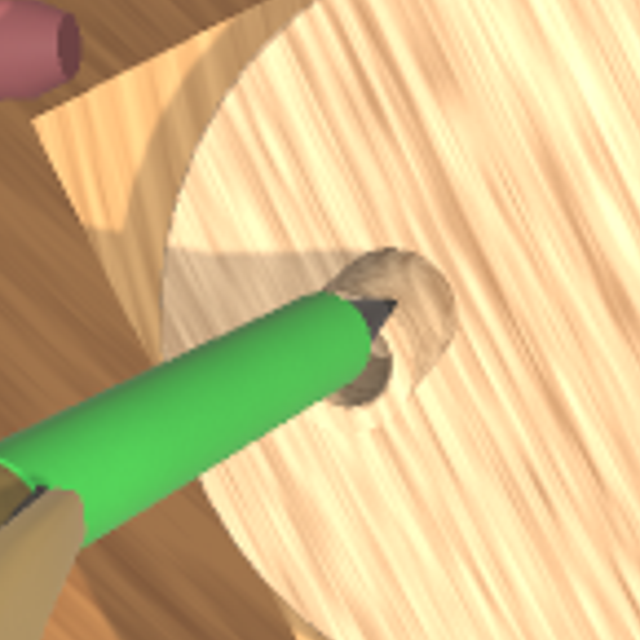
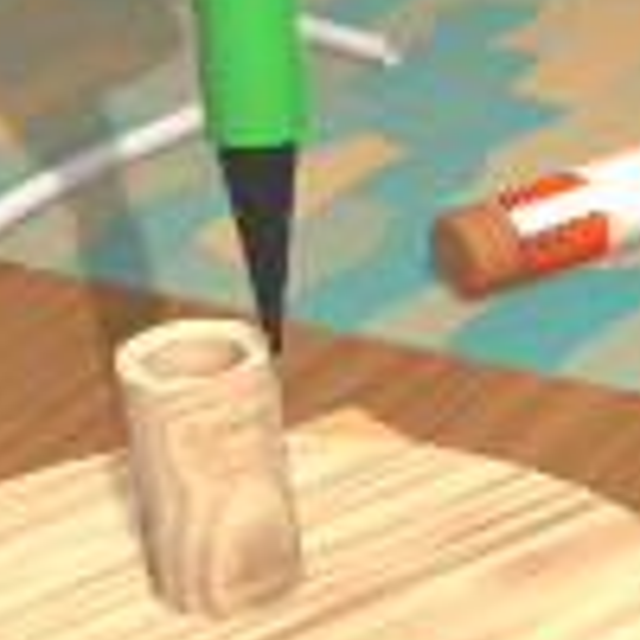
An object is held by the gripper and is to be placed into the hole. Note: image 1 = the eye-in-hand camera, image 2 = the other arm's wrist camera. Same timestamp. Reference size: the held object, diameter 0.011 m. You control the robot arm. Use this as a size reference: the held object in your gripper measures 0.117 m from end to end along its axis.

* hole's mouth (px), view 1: [344, 363]
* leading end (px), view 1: [392, 303]
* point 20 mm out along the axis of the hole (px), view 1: [303, 407]
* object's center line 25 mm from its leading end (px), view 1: [324, 340]
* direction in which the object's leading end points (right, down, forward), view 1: [0.15, -0.10, 0.98]
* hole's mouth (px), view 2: [193, 354]
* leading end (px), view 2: [275, 353]
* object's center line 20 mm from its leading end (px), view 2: [259, 178]
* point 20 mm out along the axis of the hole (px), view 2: [169, 190]
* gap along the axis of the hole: 2.1 mm
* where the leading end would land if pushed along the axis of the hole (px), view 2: [277, 370]
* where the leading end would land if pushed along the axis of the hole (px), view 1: [396, 299]
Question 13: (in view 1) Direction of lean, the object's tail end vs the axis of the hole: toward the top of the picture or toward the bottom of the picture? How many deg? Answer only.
up, 3°
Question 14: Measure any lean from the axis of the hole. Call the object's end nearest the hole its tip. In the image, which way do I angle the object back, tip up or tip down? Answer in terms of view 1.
Tip up
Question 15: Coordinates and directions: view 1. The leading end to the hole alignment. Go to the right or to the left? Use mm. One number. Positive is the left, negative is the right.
6.9
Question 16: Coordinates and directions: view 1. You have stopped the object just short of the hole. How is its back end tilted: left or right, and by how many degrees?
Left, 5°
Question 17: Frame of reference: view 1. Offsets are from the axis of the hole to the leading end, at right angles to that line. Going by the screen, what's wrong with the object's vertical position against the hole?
It's high
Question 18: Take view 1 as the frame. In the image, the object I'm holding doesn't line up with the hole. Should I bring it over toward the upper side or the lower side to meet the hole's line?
lower
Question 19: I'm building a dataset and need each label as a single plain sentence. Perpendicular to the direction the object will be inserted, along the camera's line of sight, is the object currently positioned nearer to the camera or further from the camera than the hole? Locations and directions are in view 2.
It is positioned nearer to the camera.
